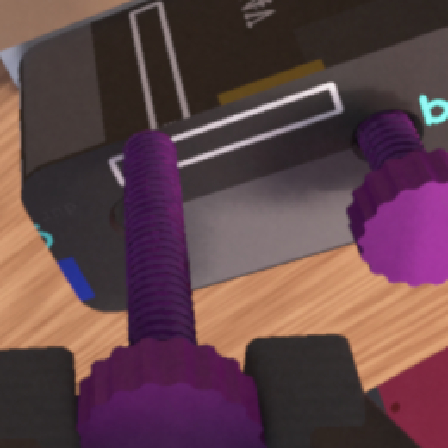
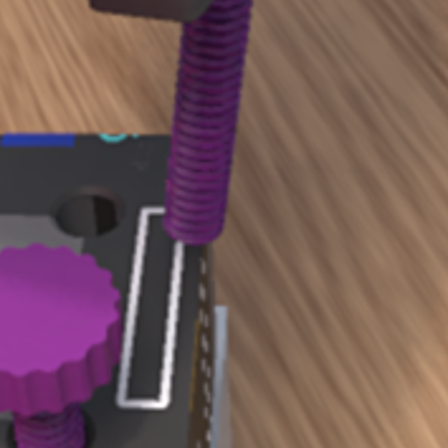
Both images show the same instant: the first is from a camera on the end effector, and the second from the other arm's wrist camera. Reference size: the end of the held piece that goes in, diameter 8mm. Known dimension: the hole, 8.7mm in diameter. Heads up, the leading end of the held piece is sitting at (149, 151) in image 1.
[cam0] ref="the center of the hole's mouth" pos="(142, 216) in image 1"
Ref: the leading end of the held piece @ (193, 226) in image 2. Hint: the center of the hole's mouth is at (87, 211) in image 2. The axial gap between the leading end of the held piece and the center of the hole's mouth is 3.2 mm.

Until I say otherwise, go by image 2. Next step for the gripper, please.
Tilt the held piece's tail end 7° left, pivoting on its tip. Shift the held piece 13.5 mm left and 8.2 mm farther from the camera. Then push it straight in.
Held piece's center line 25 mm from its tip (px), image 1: (156, 260)
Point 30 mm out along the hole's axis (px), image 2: (67, 24)
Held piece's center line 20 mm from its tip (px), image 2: (207, 98)
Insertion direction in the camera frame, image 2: [-0.02, 0.72, 0.69]
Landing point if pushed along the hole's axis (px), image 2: (194, 245)
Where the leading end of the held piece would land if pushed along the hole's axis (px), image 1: (147, 137)
